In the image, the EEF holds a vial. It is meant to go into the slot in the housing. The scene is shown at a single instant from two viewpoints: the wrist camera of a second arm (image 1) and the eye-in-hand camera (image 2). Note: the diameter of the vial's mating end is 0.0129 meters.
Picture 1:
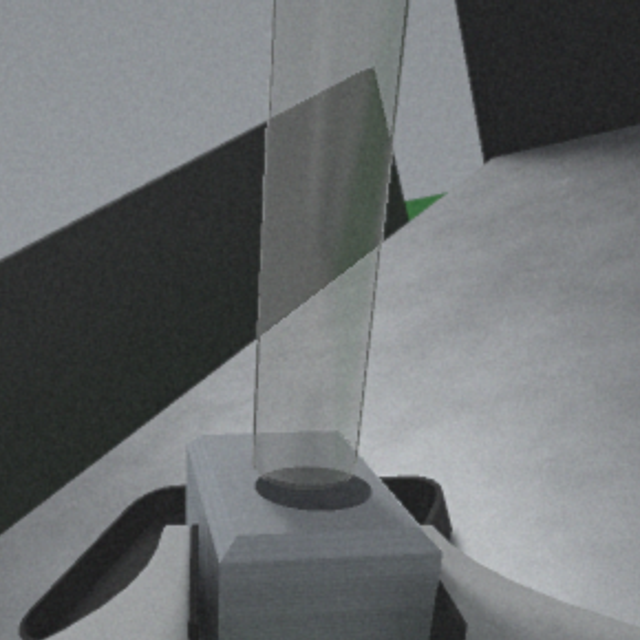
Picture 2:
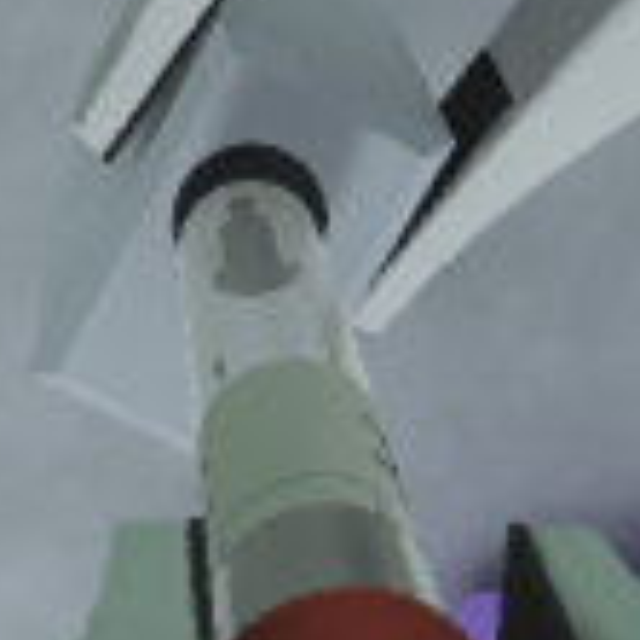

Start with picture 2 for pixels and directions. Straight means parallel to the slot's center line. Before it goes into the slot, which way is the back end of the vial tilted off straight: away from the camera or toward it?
The back end is tilted 2° toward the camera.
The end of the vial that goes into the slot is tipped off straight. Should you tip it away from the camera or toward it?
toward
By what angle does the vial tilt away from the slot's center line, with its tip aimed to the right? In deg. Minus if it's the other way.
-1
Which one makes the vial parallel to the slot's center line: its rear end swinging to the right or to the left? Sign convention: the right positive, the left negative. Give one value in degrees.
-1
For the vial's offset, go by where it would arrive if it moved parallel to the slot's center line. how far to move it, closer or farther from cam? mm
closer, 2.1 mm
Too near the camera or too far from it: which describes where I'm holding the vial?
Too far from it.
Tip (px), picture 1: [303, 470]
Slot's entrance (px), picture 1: [313, 487]
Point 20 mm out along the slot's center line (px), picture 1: [324, 320]
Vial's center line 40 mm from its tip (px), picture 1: [332, 99]
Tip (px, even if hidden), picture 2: [248, 248]
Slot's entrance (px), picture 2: [249, 220]
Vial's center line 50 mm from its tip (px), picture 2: [290, 447]
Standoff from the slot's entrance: 1.5 mm
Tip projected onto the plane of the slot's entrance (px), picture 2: [248, 243]
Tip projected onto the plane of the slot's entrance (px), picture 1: [302, 481]
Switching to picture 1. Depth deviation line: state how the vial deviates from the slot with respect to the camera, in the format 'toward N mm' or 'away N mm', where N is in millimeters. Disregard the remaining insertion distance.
away 1.6 mm
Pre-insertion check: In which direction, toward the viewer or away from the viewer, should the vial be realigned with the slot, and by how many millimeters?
Toward the viewer, 1.6 mm
